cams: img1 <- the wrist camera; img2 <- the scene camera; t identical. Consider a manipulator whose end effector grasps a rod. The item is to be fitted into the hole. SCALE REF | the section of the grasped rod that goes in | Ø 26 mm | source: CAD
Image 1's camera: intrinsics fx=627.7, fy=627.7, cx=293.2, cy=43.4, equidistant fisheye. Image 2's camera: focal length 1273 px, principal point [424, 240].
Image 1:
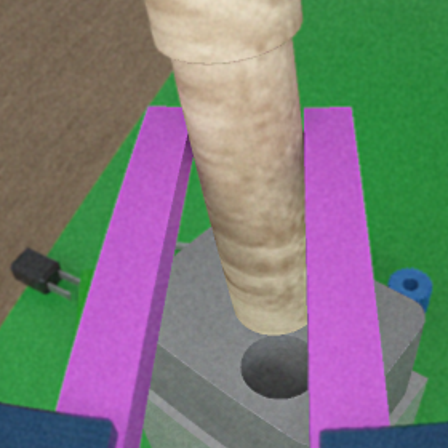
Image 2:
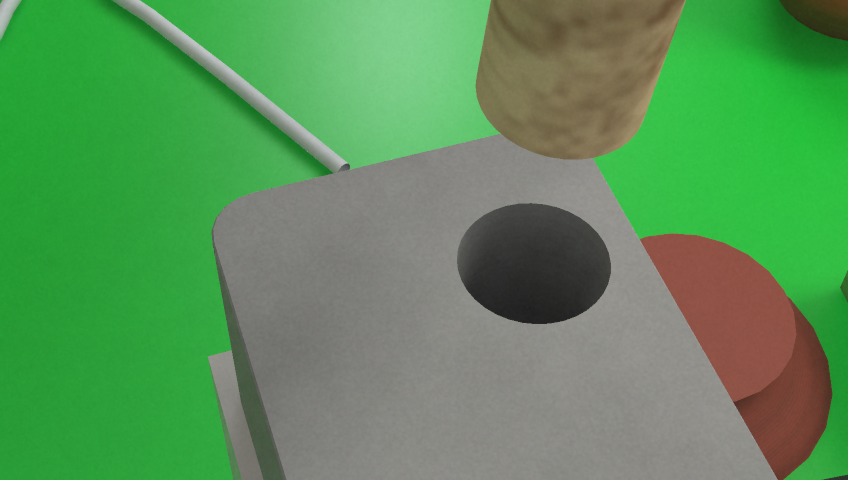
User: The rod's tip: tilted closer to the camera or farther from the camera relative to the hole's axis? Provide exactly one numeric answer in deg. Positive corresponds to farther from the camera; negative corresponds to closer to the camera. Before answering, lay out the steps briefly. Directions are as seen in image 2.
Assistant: If it were straight, the rod would be seen about 46° from end-on
It's seen about 44° from end-on
Its upper end leans 46 - 44 = 2° closer to the camera, so its tip points farther from the camera
Answer: 2
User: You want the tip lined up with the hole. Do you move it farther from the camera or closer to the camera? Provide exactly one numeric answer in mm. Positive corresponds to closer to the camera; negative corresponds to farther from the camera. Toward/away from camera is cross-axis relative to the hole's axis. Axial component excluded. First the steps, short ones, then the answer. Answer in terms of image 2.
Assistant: Image 2: tip at [558, 102], hole at [533, 261]
Image 1: tip at [278, 303], hole at [280, 366]
Let g be the gap along the axis, d the offset away from image 2's camera, and s the offset to the right in image 2
s ≈ 0.6 mm
In image 2 it looks 24.5 mm out along the axis: 0.63 g + 0.78 d = 24.5
In image 1 it looks 18.8 mm out along the axis: 0.53 g - 0.78 d - 0.33 s = 18.8
Solving: g = 37.5 mm, d = 1.1 mm
Answer: 1.1
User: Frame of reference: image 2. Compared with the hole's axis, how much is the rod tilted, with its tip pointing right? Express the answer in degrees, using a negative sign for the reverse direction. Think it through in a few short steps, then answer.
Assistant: Tip at [558, 102]
10 mm back along its center line: [570, 55]
If it were straight, that would be at [565, 53]
The difference has a component of 6.2 px right
At about 6.88 px/mm, that's 6.2 / 6.88 = 0.9 mm
Its upper end leans asin(0.9 / 10) = 5° that way, so its tip points left
Answer: -5
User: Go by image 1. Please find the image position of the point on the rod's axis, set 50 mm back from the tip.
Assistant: [254, 178]
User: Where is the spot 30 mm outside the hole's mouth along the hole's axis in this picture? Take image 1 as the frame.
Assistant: [278, 315]
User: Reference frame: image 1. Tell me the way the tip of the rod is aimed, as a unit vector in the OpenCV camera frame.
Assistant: [0.10, 0.87, 0.48]
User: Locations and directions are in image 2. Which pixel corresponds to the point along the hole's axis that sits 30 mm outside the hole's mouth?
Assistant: [549, 142]
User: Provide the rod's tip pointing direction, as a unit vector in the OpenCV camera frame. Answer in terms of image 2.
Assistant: [-0.10, 0.59, 0.80]
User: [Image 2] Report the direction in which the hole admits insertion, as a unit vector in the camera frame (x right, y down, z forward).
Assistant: [-0.01, 0.63, 0.77]
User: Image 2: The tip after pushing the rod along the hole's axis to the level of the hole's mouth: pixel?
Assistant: [537, 256]
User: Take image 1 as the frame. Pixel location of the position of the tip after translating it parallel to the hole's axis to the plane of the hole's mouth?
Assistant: [280, 369]
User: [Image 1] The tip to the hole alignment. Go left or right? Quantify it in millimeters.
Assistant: Right, 0.1 mm
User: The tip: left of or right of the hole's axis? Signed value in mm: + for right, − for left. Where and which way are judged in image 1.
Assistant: -0.1
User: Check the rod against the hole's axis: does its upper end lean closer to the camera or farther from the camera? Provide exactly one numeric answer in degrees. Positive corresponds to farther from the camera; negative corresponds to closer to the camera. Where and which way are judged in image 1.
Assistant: 0
